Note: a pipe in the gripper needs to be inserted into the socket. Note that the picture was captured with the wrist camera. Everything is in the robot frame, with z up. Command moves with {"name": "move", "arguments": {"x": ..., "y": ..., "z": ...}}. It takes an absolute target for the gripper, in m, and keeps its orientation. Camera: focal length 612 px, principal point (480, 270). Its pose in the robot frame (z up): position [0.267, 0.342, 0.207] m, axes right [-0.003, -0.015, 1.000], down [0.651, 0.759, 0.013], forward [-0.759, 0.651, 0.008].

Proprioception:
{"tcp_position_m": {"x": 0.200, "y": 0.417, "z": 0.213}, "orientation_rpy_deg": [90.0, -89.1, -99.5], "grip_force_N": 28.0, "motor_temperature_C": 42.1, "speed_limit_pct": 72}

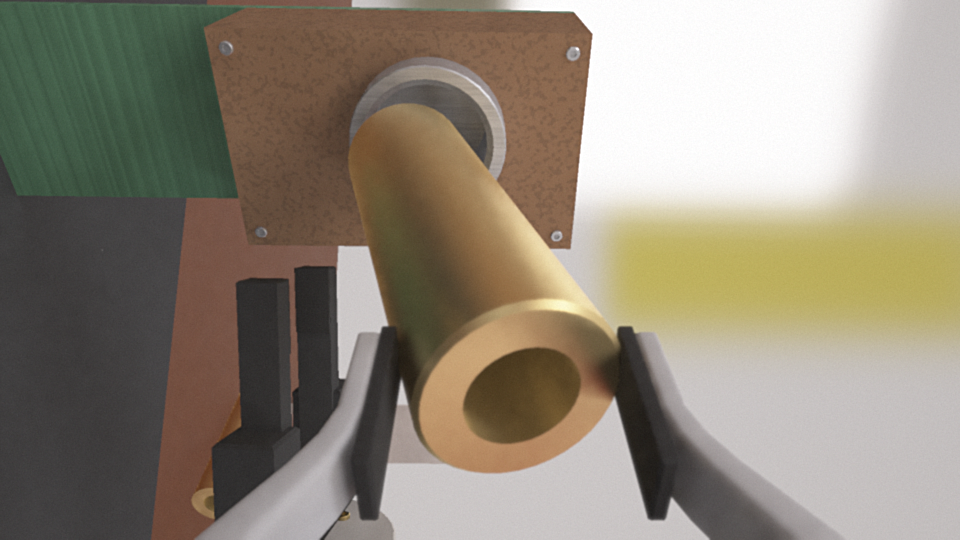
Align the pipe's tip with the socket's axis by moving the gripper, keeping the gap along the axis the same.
{"name": "move", "arguments": {"x": 0.200, "y": 0.415, "z": 0.218}}
